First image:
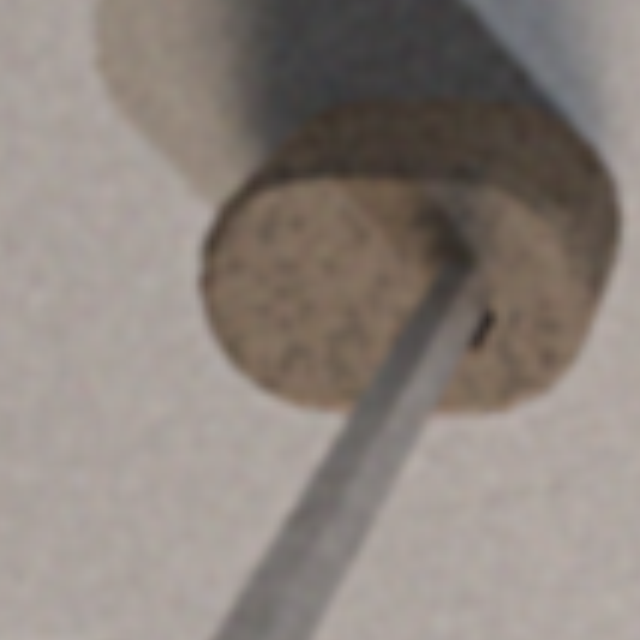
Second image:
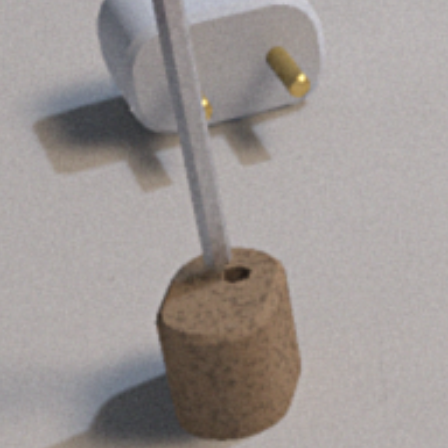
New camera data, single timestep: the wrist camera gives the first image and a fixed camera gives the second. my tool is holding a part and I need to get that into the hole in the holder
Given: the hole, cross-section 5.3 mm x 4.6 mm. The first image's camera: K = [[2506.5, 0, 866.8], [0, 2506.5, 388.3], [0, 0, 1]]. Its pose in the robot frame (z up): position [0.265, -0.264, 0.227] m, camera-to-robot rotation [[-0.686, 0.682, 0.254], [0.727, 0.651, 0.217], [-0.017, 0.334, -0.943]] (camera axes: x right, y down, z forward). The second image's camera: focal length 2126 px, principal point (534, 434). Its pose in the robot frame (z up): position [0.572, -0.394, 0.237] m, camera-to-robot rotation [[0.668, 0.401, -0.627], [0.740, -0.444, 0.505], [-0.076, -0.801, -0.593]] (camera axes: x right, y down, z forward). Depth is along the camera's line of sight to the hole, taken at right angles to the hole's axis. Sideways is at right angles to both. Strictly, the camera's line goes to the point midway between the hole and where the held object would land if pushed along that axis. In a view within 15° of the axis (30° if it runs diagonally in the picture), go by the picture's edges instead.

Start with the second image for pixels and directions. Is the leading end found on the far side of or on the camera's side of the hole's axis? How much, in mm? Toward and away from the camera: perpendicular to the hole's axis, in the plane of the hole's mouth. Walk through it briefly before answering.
The second image: leading end at (218, 261), hole at (235, 274)
The first image: leading end at (463, 290), hole at (458, 317)
Let g be the gap along the axis, d the offset away from the second image's camera, and s the offset to the right in the second image
s ≈ -2.2 mm
In the second image it looks 2.5 mm out along the axis: 0.86 g + 0.52 d = 2.5
In the first image it looks -1.7 mm out along the axis: 0.35 g - 0.69 d + 0.64 s = -1.7
Solving: g = 2.0 mm, d = 1.5 mm
Answer: 1.5 mm to the far side

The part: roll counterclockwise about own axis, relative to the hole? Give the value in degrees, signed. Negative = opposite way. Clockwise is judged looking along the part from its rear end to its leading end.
2

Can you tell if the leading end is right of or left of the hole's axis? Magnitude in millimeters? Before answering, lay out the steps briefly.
Leading end at (218, 261), hole at (235, 274)
Gap along the axis ≈ 2.0 mm
Pushed straight in, it lands at (220, 271)
Its miss has a component of 14.4 px left
Scale that way ≈ 6.48 px/mm
Offset = 14.4 / 6.48 = 2.2 mm
Answer: 2.2 mm left
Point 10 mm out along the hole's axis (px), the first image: (431, 365)
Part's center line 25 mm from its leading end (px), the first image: (389, 419)
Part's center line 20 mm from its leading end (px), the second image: (196, 148)
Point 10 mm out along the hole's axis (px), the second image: (225, 219)
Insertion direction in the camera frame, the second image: [0.08, 0.80, 0.59]
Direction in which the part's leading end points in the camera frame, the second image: [0.08, 0.80, 0.59]
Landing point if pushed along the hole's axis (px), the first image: (468, 281)
